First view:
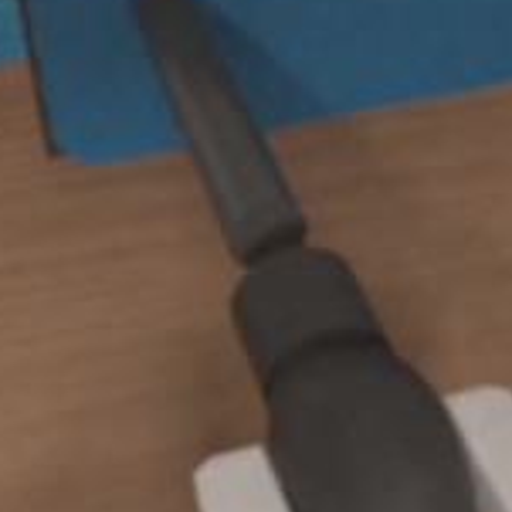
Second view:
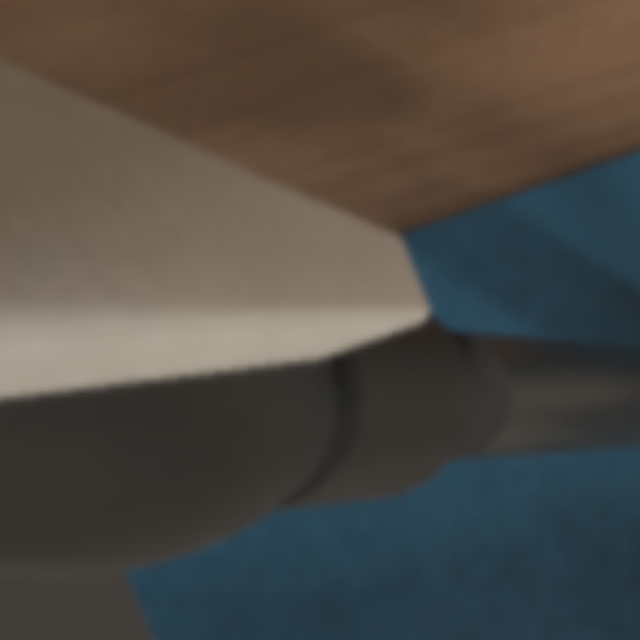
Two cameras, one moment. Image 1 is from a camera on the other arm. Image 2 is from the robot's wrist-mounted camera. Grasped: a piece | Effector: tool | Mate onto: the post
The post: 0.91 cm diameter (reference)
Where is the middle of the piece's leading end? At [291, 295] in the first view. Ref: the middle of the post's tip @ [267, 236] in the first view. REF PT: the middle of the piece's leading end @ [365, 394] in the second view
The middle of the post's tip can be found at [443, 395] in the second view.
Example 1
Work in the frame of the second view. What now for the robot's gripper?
It's lined up and straight, so guide it straight on.
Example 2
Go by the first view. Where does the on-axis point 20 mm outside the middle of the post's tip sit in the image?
[326, 364]
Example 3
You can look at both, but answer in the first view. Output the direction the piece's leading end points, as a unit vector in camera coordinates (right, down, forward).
[-0.30, -0.65, 0.70]
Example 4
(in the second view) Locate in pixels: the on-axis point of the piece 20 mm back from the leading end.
[129, 392]
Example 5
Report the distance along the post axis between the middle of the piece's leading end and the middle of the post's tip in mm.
9.7 mm
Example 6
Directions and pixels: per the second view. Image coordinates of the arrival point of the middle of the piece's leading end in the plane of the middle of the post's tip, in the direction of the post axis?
[448, 394]
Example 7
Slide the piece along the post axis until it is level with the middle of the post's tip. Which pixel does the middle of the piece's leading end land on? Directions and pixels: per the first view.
[265, 236]
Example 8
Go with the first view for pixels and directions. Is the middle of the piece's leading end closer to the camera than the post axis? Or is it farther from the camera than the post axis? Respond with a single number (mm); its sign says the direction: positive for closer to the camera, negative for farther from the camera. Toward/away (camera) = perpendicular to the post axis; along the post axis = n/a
0.1
